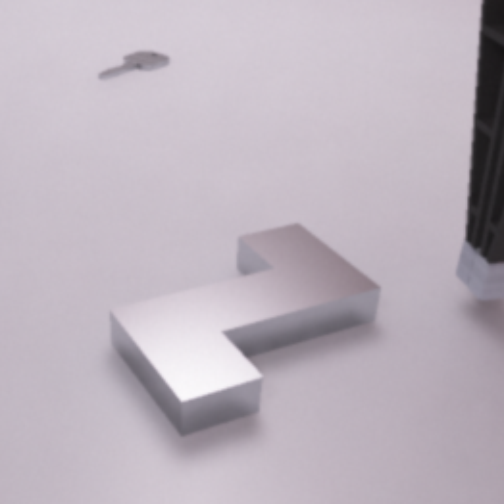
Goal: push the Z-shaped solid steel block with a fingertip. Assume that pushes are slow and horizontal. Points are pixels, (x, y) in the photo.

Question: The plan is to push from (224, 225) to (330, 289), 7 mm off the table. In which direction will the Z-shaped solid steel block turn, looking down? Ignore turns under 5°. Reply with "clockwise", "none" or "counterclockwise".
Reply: clockwise

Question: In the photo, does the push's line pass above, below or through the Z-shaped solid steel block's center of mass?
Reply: Above it

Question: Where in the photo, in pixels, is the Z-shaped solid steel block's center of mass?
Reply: (247, 315)

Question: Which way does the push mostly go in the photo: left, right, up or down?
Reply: right
